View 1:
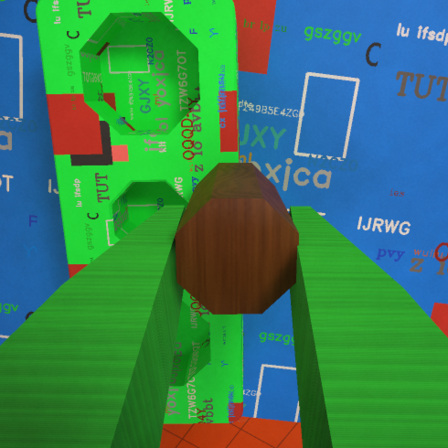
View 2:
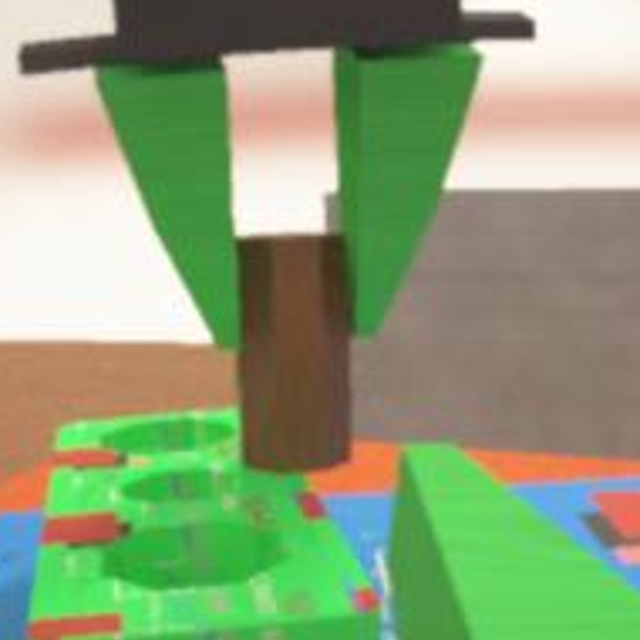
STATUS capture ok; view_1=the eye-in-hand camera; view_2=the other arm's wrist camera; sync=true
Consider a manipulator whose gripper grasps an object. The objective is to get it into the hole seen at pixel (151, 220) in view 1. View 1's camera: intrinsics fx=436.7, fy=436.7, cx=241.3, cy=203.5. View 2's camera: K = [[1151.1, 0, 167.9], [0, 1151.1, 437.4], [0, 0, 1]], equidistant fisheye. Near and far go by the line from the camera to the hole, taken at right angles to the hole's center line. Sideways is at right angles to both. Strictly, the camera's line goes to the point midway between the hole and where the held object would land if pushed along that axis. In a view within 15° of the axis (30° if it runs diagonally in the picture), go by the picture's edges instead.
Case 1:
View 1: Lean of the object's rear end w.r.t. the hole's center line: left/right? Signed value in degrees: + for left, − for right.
-1

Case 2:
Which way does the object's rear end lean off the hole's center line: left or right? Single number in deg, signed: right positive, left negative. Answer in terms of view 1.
1

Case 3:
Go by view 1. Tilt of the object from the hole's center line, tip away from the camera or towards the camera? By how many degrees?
2 degrees away

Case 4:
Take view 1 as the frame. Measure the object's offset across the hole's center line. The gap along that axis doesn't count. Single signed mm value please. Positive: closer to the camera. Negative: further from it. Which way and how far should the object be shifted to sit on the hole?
-21

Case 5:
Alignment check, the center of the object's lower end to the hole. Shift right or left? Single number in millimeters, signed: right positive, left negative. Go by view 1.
-28

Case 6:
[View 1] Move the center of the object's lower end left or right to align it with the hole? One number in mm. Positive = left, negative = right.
28
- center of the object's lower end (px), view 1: [235, 201]
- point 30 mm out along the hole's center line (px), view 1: [132, 245]
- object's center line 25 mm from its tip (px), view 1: [235, 217]
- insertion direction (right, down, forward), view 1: [0.01, -0.25, 0.97]
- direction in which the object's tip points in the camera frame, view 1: [-0.02, -0.23, 0.97]
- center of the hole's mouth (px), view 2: [177, 484]
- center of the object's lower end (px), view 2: [295, 459]
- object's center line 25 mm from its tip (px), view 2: [292, 373]
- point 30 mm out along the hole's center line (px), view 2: [169, 378]
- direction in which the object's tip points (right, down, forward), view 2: [0.05, 0.97, 0.22]
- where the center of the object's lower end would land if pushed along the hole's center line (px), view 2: [295, 465]
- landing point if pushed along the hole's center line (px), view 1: [235, 200]
